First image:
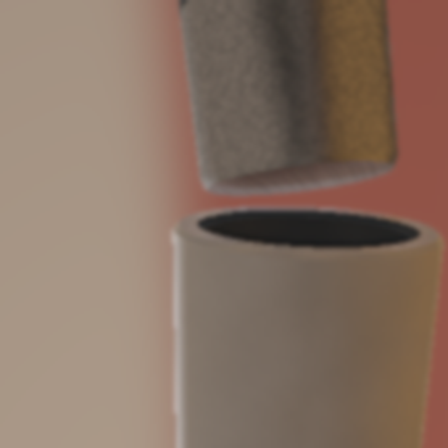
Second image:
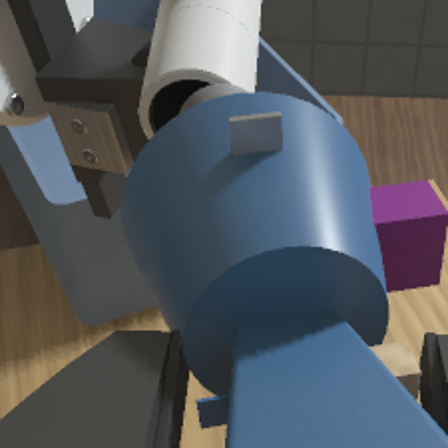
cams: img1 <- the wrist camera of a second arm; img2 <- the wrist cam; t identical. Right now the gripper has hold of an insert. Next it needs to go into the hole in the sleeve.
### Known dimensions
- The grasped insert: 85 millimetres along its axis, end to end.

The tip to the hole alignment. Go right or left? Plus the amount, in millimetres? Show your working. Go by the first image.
Tip at (300, 179), hole at (309, 227)
Gap along the axis ≈ 2.7 mm
Pushed straight in, it lands at (298, 216)
Its miss has a component of 10.7 px left
Scale that way ≈ 12.82 px/mm
Offset = 10.7 / 12.82 = 0.8 mm
=> Right, 0.8 mm
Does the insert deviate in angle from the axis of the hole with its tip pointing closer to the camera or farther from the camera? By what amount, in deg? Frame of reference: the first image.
Closer, 14°
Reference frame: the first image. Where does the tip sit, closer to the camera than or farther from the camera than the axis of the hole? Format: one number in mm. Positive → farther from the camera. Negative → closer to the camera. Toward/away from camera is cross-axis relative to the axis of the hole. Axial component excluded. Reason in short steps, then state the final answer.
The first image: tip at (300, 179), hole at (309, 227)
The second image: tip at (220, 125), hole at (195, 121)
Let g be the gap along the axis, d the offset away from the first image's camera, and s the offset to the right in the first image
s ≈ -0.8 mm
In the first image it looks 3.5 mm out along the axis: 0.99 g + 0.16 d = 3.5
In the second image it looks 4.4 mm across the axis (right is positive): 0.95 d + 0.3 s = 4.4
Solving: g = 2.7 mm, d = 4.9 mm
=> +4.9
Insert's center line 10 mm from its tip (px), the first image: (286, 39)
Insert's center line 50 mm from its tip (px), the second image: (276, 297)
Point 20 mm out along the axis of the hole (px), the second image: (185, 196)
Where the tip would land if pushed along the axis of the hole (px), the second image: (221, 115)
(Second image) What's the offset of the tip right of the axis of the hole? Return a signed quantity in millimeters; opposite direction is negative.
+4.4
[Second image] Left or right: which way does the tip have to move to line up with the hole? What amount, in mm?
Left, 4.4 mm
